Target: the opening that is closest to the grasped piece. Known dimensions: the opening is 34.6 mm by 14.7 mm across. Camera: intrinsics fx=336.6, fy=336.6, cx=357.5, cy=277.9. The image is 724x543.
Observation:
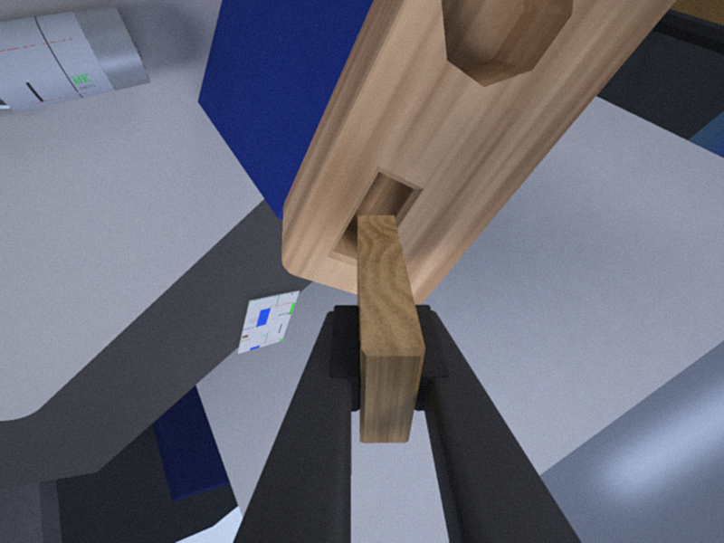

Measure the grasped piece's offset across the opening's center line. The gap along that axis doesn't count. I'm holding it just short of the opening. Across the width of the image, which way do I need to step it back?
To the right.
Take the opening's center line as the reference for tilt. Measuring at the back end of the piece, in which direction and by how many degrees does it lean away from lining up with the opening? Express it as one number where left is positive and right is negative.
+6.4°
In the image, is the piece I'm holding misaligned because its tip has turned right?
Yes
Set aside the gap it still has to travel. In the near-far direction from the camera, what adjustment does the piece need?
Move it nearer the camera.
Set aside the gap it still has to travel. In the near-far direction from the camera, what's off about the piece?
It's too far from the camera.
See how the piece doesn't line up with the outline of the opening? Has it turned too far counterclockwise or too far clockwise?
counterclockwise
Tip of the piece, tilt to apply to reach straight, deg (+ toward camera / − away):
6.1°
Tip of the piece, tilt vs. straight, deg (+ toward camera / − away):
-6.1°
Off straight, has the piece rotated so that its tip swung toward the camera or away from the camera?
Away from the camera
